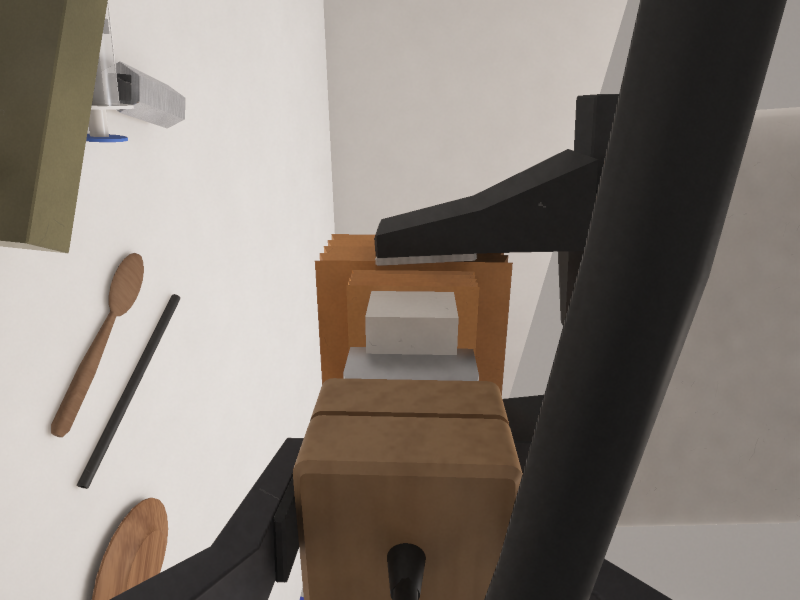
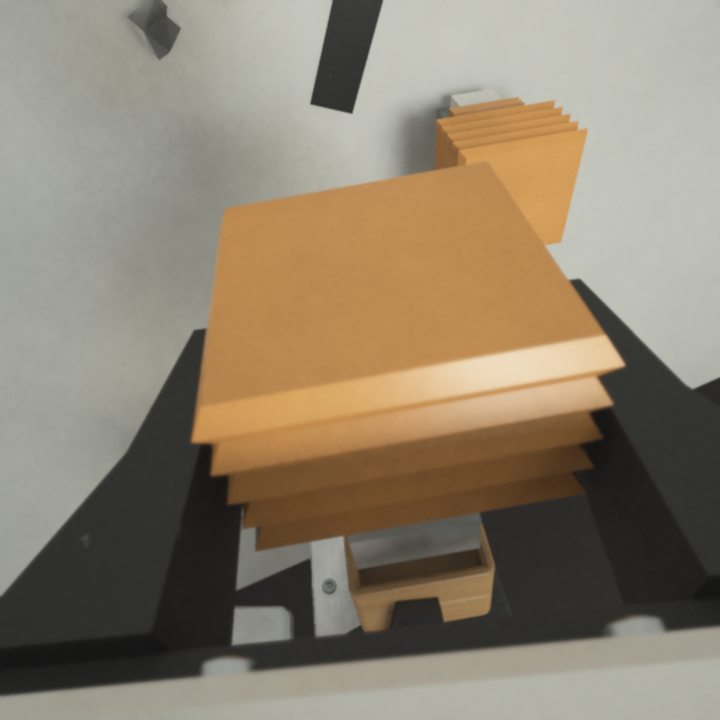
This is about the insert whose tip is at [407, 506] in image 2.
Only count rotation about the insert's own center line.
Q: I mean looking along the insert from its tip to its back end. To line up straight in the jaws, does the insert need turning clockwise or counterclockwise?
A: Counterclockwise
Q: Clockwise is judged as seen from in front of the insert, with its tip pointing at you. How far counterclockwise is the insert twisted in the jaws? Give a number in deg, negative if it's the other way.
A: -4.0
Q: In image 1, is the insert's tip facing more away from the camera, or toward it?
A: Toward
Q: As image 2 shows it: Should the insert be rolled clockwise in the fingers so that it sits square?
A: Yes
